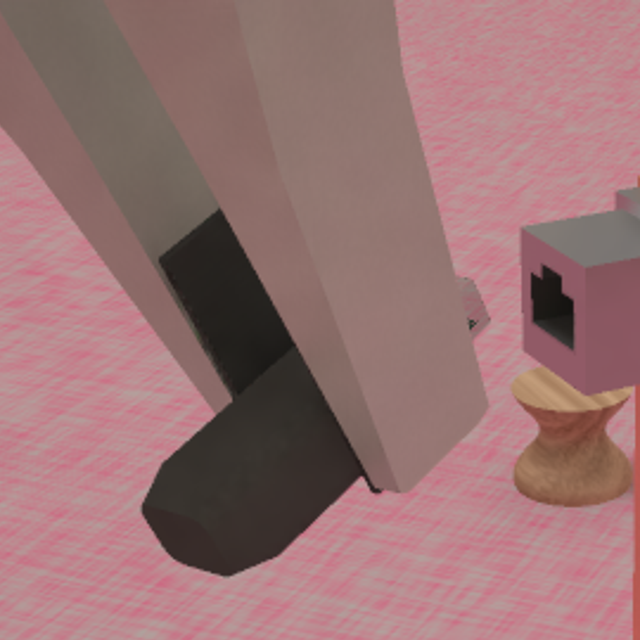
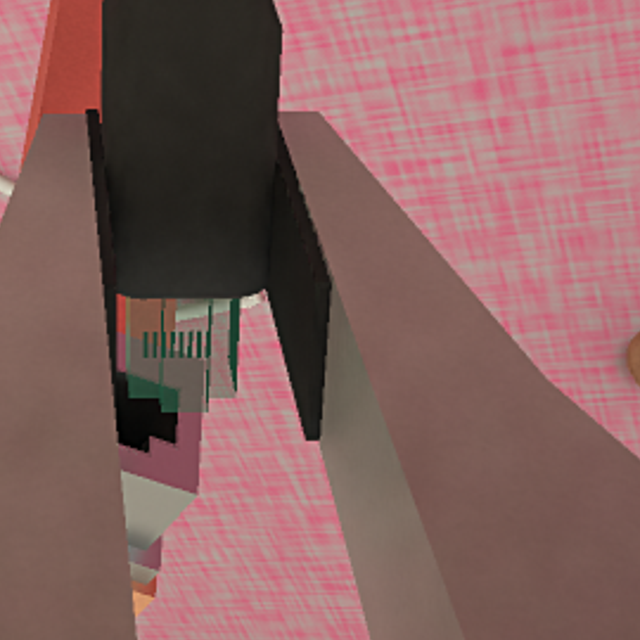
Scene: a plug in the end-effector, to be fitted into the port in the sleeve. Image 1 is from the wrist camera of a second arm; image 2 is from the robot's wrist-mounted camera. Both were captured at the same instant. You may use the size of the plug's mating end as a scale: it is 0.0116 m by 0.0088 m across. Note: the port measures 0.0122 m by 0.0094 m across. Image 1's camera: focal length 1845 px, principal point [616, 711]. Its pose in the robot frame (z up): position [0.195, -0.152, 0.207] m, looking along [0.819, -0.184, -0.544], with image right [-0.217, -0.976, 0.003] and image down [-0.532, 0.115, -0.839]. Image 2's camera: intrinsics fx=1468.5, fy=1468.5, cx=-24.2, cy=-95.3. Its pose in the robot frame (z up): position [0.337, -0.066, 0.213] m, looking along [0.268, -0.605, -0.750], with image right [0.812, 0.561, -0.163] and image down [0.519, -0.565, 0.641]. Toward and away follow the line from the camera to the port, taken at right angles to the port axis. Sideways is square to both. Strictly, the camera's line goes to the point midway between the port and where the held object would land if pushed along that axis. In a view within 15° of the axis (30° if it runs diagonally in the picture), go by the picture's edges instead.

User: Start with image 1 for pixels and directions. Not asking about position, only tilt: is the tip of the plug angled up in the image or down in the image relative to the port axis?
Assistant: up
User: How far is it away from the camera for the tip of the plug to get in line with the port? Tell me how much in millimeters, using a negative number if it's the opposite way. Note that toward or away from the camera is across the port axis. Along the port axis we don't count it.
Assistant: 1.2
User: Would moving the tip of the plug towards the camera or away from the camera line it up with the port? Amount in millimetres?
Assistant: away, 1.2 mm
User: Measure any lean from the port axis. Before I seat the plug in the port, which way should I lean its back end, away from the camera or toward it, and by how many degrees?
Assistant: Away from the camera, by 13.4 degrees.
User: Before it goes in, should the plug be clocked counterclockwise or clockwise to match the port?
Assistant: clockwise
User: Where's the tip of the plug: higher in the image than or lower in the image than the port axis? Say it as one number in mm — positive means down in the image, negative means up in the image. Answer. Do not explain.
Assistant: -4.5
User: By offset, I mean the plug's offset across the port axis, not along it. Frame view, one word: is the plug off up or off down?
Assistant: up
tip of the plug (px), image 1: [452, 294]
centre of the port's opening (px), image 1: [552, 311]
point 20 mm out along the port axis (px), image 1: [417, 337]
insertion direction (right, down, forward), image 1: [0.87, -0.27, 0.41]
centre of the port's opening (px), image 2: [130, 402]
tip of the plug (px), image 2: [179, 380]
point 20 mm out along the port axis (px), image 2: [196, 317]
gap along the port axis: 14.5 mm
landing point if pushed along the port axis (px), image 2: [131, 438]
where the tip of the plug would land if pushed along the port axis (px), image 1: [549, 276]
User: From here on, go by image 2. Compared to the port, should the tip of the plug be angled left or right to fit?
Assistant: Left.
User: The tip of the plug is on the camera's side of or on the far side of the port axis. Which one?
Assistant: camera's side
